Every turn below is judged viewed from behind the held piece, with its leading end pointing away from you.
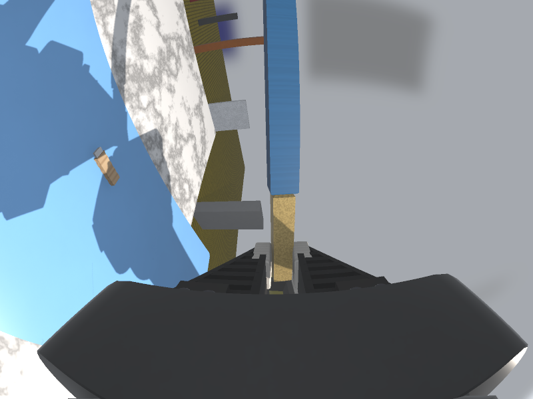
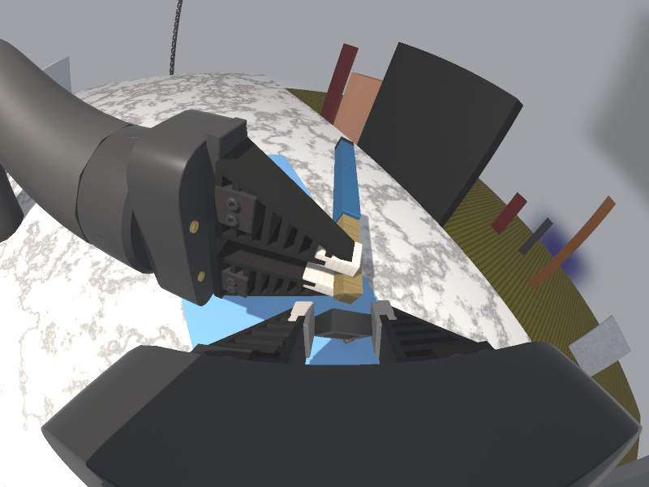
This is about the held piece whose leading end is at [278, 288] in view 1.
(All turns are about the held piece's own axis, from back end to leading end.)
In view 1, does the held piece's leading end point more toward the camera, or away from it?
toward

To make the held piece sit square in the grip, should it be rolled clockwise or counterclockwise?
counterclockwise

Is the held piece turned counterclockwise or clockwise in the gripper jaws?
clockwise
